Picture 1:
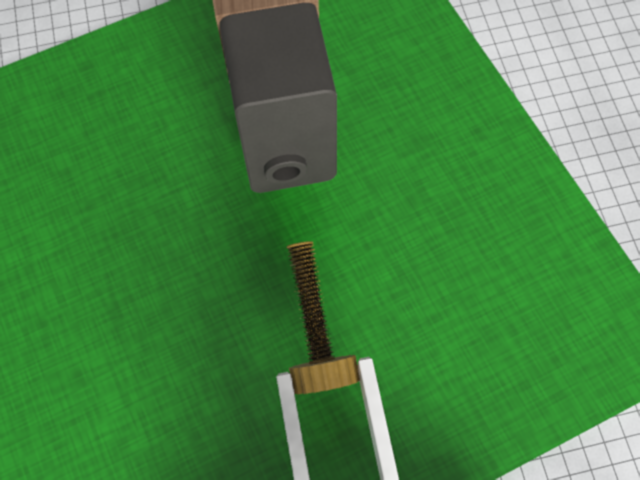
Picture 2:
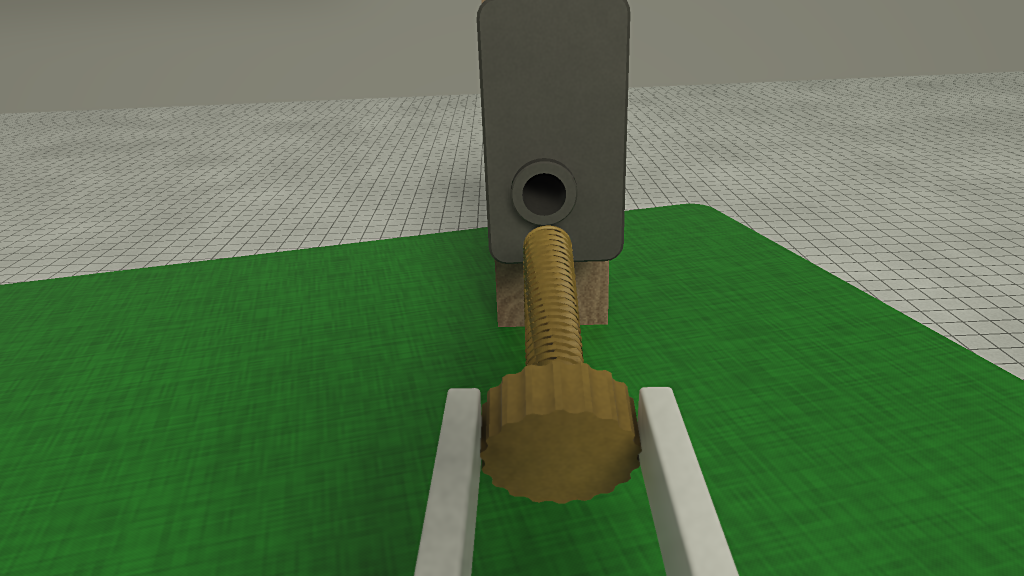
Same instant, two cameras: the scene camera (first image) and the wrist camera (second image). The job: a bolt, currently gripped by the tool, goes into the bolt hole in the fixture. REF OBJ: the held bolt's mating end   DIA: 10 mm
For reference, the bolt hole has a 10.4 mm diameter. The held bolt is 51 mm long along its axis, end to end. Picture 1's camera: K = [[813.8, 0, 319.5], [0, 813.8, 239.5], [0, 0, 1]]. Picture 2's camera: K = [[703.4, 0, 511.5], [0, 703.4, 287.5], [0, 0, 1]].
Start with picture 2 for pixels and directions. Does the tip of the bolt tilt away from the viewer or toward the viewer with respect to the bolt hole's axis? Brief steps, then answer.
If it were straight, the bolt would be seen about 20° from end-on
It's seen about 39° from end-on
Its rear end leans 39 - 20 = 19° away from the viewer, so its tip points toward the viewer
=> toward
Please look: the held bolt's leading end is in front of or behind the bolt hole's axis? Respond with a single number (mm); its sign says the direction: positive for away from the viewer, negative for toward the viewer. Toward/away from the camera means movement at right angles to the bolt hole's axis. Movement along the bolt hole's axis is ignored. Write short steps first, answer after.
Picture 2: tip at (547, 243), bolt hole at (544, 194)
Picture 1: tip at (299, 243), bolt hole at (286, 173)
Let g be the gap along the axis, d the offset away from picture 2's camera, and s the offset to the right in picture 2
s ≈ -0.3 mm
In picture 2 it looks 9.8 mm out along the axis: 0.28 g + 0.96 d = 9.8
In picture 1 it looks 25.4 mm out along the axis: 0.88 g + 0.47 d - 0.01 s = 25.4
Solving: g = 27.7 mm, d = 2.1 mm
=> 2.1
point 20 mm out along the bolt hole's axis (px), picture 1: (296, 222)
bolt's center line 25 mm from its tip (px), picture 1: (312, 313)
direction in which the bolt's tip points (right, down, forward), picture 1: [-0.19, -0.98, 0.08]
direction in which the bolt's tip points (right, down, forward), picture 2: [0.00, -0.67, 0.74]
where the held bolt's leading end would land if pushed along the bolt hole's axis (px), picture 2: (543, 203)
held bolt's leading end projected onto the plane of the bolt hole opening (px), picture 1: (286, 176)
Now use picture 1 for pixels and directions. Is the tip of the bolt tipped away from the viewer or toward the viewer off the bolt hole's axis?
toward
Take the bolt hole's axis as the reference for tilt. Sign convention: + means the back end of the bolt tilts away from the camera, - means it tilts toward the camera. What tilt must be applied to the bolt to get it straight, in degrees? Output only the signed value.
-18
